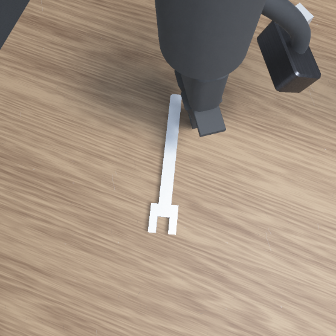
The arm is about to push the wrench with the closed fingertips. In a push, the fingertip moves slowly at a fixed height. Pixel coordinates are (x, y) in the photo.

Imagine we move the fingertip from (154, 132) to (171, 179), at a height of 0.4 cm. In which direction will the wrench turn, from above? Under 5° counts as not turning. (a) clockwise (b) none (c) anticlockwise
b
